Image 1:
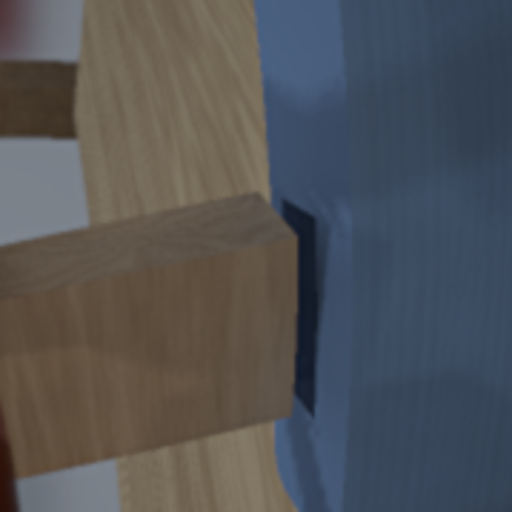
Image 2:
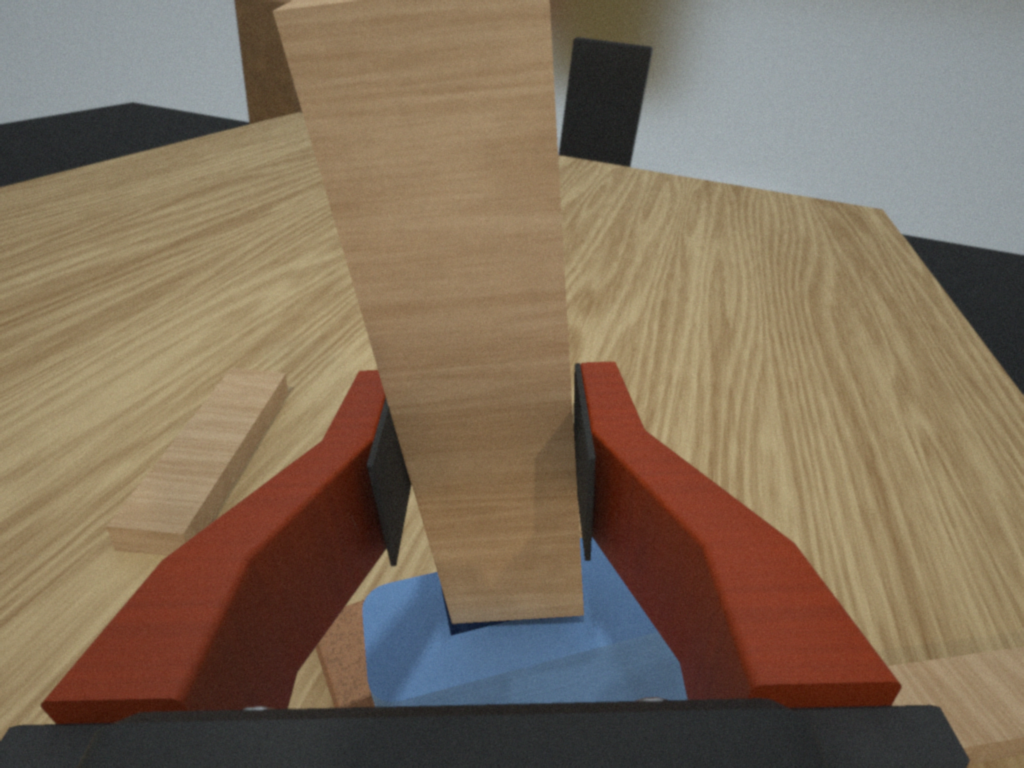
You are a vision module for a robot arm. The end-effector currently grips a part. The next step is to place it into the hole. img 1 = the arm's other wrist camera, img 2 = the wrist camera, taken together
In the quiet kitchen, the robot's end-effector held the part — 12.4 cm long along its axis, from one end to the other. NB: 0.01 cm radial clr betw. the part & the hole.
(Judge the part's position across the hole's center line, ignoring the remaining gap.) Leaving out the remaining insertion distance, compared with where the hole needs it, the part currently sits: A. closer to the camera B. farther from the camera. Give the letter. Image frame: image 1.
A

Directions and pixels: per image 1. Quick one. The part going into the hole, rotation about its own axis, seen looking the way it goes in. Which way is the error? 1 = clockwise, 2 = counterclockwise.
1

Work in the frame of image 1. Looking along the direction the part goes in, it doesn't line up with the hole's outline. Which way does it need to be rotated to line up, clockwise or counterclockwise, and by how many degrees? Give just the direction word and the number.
counterclockwise 14.6

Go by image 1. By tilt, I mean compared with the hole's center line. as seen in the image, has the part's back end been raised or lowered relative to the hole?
it's been lowered.

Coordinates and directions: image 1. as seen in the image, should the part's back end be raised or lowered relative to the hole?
it should be raised.
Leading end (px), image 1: (277, 306)
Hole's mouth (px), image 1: (299, 307)
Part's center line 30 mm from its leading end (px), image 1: (78, 351)
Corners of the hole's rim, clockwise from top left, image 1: (281, 196), (315, 217), (314, 420), (285, 382)
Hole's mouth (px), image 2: (507, 596)
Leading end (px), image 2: (517, 593)
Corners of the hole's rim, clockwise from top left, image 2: (441, 588), (557, 560), (575, 604), (450, 635)
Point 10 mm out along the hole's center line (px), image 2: (505, 569)
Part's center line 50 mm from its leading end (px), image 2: (492, 442)
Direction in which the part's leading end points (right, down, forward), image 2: [0.10, 0.78, 0.62]
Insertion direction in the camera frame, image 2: [0.04, 0.82, 0.58]
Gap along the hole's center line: 4.8 mm
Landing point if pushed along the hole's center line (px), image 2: (518, 605)
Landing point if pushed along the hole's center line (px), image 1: (308, 302)

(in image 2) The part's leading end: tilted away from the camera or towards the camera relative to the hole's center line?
Away

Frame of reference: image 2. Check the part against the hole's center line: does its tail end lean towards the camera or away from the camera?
Towards
